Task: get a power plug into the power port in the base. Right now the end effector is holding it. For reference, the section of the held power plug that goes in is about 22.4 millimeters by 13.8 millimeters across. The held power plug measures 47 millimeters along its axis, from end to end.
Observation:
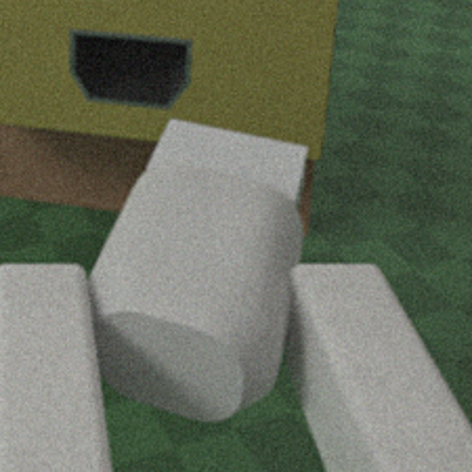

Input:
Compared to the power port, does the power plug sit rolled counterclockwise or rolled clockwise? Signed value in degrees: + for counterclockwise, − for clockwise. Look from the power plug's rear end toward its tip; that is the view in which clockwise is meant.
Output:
-1
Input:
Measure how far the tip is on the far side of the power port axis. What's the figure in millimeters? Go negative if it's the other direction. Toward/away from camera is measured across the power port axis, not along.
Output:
-3.9
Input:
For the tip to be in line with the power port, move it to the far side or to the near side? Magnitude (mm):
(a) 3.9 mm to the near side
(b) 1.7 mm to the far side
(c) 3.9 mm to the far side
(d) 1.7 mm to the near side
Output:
c
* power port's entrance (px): (129, 70)
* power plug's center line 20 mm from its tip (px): (210, 237)
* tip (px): (234, 167)
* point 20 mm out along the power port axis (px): (116, 118)
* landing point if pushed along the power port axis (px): (237, 71)
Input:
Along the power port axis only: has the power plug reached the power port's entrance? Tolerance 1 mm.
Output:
no
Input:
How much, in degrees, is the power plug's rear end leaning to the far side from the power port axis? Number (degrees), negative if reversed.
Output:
1
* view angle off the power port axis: 28°
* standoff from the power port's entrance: 35.4 mm
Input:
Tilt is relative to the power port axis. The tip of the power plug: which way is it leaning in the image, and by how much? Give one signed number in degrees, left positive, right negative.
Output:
-9°
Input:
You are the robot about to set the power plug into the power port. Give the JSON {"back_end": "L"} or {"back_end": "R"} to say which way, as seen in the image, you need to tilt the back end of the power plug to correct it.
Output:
{"back_end": "R"}
